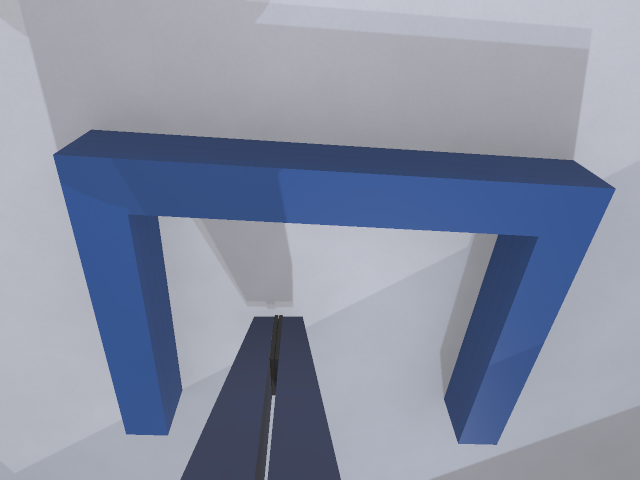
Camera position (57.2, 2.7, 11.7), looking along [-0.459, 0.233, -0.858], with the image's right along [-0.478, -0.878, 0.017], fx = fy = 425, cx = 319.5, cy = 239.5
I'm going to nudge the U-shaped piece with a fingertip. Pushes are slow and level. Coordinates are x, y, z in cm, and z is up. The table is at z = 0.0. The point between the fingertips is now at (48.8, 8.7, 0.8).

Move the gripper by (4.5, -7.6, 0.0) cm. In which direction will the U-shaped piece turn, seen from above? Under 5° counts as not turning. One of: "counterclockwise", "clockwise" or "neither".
neither

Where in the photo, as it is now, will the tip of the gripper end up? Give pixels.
(445, 107)

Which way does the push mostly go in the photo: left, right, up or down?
up

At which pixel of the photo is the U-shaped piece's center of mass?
(329, 273)
